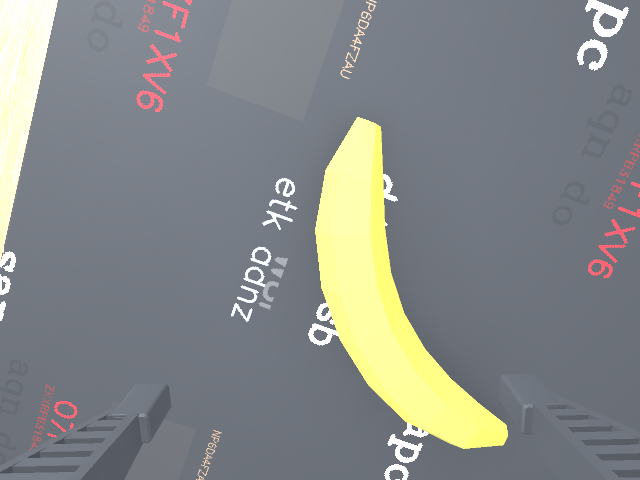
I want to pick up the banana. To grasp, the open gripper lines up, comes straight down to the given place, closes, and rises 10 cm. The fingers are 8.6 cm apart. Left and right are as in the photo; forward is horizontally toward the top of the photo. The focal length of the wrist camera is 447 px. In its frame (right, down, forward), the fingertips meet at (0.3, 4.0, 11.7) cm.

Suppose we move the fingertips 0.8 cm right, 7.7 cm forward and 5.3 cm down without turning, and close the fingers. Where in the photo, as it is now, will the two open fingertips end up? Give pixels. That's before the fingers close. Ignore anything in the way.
(231, 109) and (484, 99)

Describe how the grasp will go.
The fingers miss it, and close on air.

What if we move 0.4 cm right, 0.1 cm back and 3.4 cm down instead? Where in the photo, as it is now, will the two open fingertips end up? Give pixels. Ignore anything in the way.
(217, 344) and (473, 337)

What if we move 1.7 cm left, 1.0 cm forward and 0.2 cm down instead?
(106, 356) and (431, 347)
